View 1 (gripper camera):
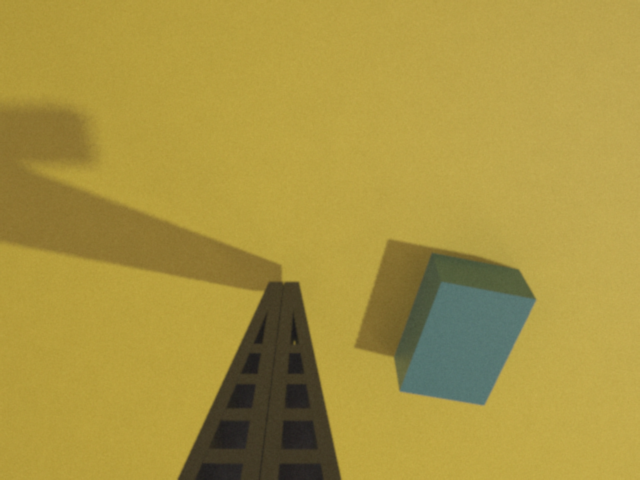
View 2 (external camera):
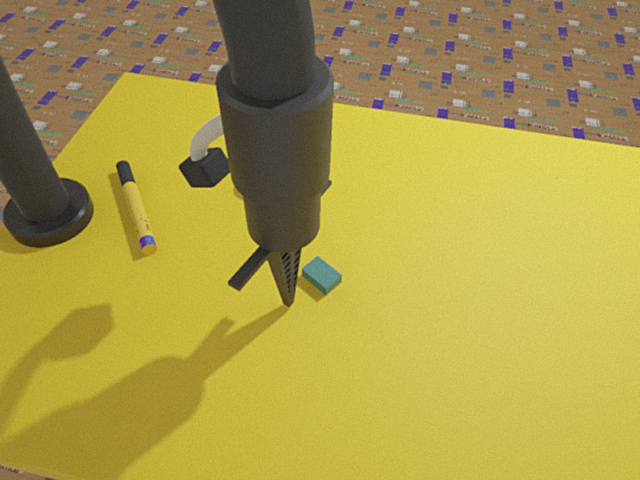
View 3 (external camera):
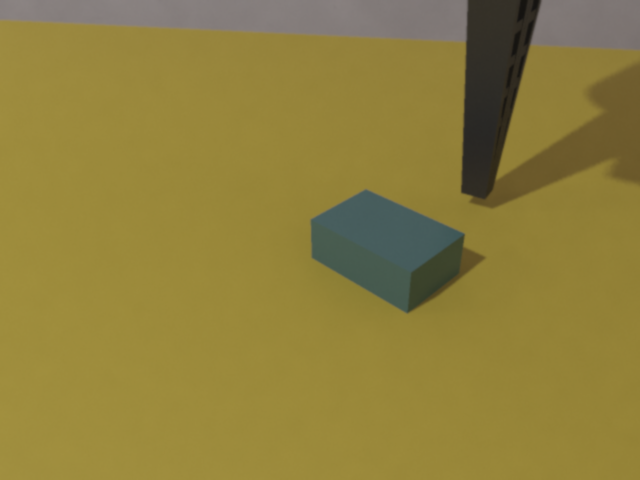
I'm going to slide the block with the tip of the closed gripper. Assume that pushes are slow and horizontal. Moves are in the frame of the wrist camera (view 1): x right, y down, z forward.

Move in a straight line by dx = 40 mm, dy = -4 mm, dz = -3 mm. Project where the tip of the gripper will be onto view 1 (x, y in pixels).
(447, 278)

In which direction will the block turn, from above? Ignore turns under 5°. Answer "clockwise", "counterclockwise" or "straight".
clockwise
